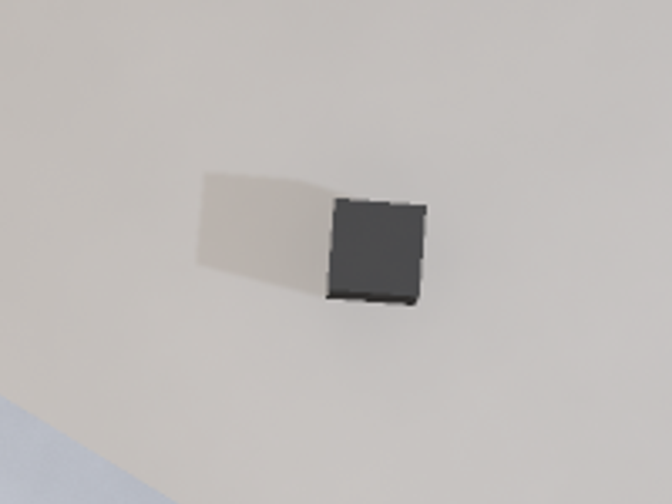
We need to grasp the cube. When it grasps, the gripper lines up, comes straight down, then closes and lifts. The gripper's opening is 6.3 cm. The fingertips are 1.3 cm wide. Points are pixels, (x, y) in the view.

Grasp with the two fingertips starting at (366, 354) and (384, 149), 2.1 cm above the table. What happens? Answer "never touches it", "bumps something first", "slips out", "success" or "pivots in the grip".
success
